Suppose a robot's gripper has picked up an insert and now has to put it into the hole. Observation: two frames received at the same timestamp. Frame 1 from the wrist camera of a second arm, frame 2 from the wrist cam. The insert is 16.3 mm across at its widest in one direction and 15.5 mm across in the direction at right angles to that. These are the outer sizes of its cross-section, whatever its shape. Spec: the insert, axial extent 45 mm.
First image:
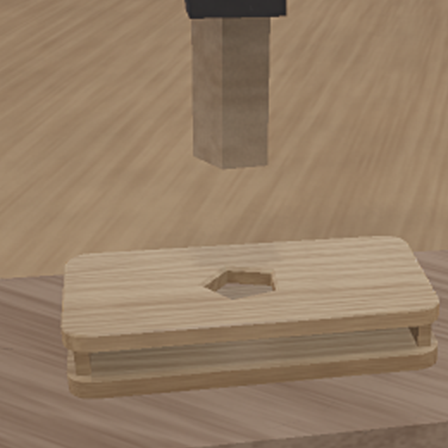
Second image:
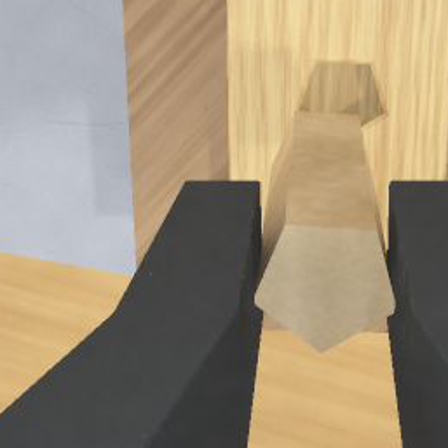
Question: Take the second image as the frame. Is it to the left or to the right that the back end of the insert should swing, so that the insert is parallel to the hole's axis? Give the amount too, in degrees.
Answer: left, 1°
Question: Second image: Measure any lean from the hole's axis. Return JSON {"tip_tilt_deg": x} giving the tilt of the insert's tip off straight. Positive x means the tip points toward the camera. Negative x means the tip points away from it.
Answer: {"tip_tilt_deg": -3}
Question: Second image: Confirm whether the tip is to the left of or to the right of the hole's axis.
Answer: left
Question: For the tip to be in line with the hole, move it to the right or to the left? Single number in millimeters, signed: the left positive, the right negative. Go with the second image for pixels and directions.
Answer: -4
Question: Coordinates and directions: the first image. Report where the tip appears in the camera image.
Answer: (233,157)
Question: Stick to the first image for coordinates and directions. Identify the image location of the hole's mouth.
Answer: (242,281)
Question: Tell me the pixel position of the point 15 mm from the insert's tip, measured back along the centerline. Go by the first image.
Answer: (233,88)
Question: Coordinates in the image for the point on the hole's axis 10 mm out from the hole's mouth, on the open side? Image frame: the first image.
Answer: (239,240)
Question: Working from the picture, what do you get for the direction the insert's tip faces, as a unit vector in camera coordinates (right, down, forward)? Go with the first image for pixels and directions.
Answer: [-0.10, 0.88, 0.47]
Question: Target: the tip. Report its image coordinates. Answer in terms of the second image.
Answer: (323,154)
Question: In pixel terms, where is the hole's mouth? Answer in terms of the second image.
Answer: (341,99)
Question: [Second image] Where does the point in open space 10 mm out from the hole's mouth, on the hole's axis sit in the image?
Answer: (342,116)
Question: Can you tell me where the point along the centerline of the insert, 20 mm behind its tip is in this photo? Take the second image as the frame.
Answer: (324,200)
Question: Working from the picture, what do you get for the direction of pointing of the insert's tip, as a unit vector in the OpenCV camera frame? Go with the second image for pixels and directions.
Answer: [-0.01, -0.28, 0.96]
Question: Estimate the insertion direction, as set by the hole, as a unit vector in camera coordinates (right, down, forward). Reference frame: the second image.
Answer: [0.00, -0.33, 0.94]
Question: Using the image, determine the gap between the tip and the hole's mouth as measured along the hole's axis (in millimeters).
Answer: 28 mm
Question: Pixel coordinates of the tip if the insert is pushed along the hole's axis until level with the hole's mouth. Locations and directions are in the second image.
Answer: (323,100)
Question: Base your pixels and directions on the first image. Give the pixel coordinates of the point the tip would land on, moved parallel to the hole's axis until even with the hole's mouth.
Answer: (239,275)
